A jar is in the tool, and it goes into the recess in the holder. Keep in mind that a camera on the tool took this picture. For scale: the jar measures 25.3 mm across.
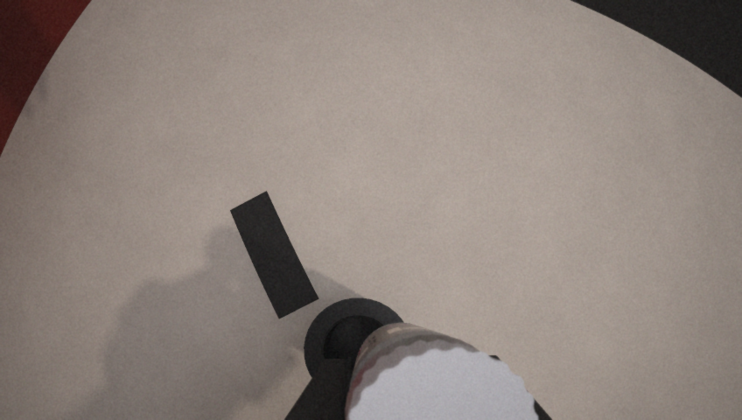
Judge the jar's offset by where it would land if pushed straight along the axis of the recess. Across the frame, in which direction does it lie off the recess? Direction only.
right
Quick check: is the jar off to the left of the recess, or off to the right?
It's off to the right.
